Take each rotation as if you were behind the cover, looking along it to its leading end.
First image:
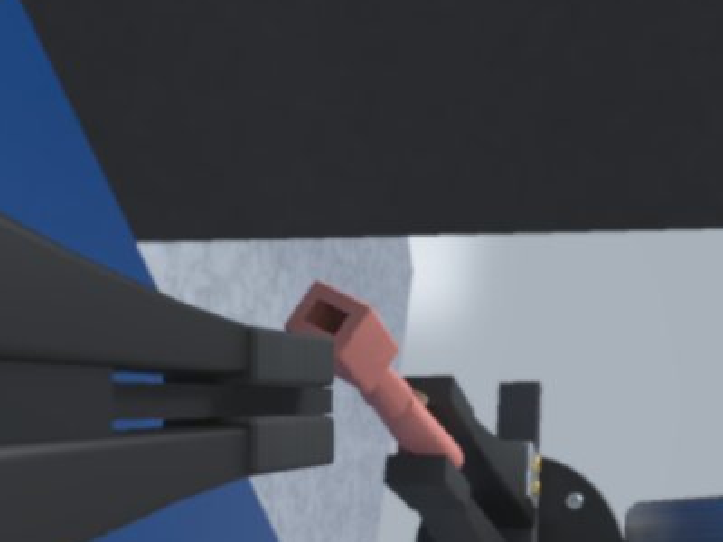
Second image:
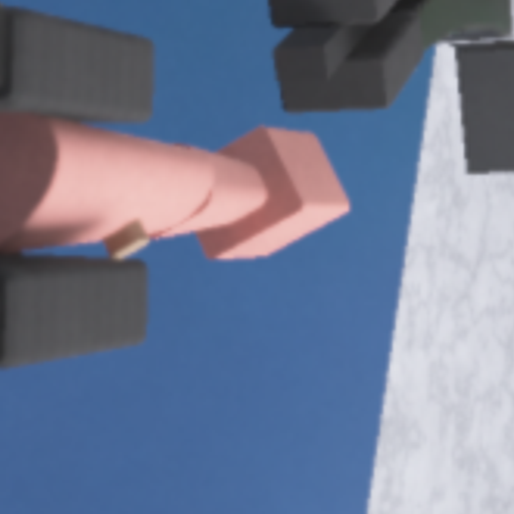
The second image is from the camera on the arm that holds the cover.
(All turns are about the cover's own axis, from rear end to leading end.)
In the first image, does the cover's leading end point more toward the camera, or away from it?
Toward
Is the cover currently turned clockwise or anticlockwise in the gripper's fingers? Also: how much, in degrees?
29.3° anticlockwise
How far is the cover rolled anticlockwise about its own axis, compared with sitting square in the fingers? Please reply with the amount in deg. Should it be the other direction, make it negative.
29.3
